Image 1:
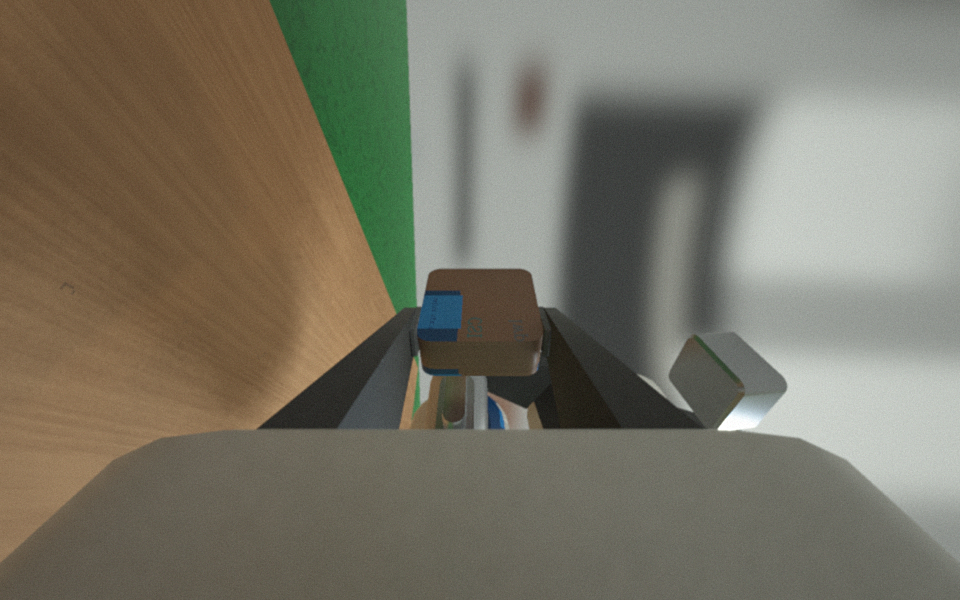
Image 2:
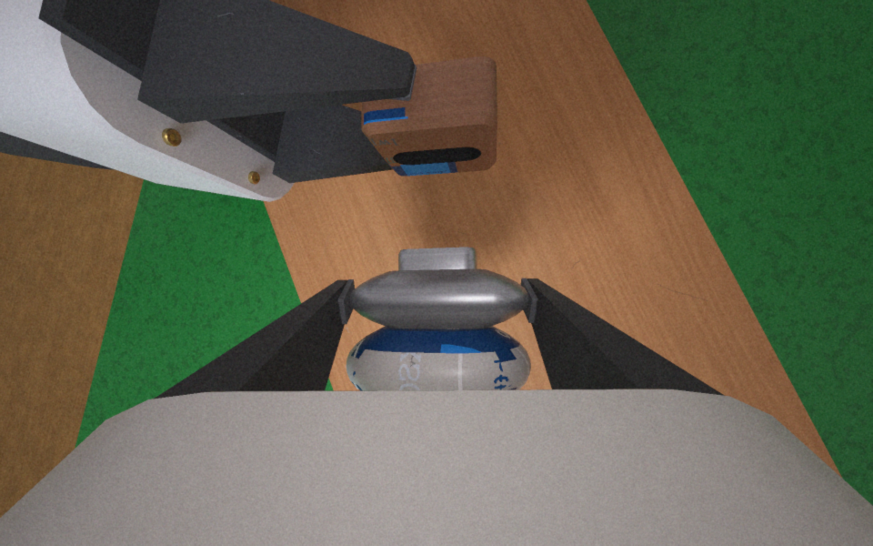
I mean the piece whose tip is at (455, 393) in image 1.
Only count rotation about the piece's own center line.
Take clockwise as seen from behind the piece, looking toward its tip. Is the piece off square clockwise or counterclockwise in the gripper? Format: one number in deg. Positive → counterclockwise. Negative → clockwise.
9
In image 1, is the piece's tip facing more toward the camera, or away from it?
Toward
